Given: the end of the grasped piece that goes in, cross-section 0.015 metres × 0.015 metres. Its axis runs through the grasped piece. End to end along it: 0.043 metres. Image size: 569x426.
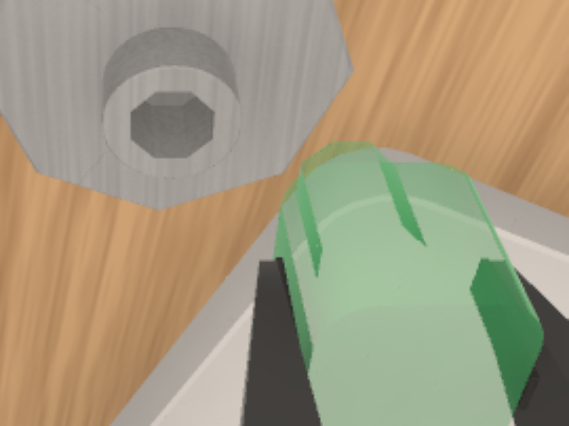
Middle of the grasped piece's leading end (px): (343, 177)
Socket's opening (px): (171, 125)
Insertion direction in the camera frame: [0.00, -0.62, 0.79]
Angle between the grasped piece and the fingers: 1°
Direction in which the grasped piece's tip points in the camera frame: [-0.01, -0.61, 0.80]
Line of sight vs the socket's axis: 38°

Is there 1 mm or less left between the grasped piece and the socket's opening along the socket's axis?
No
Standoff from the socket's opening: 21.3 mm
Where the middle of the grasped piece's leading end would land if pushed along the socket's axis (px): (321, 99)
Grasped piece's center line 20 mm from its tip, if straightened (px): (370, 267)
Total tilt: 1°
